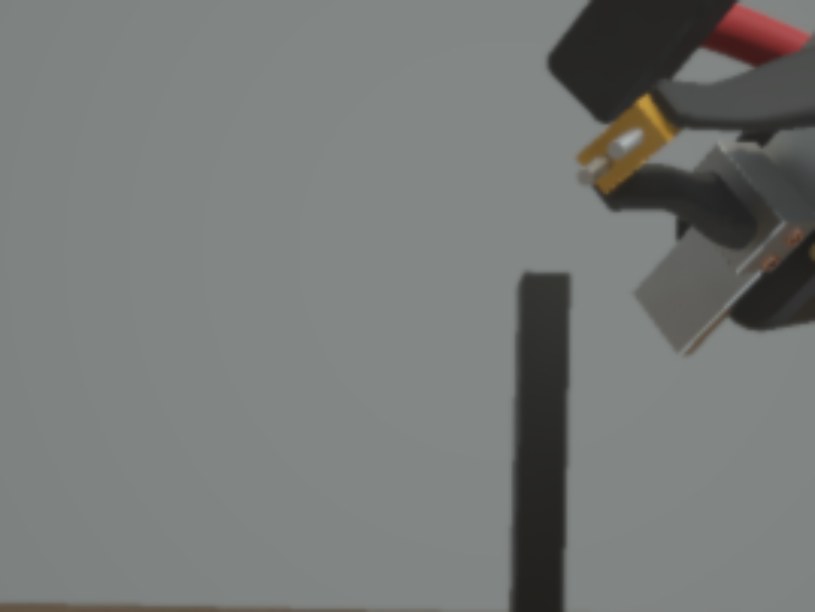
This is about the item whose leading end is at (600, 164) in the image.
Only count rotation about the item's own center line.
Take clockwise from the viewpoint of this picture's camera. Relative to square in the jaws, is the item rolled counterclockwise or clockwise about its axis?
Clockwise
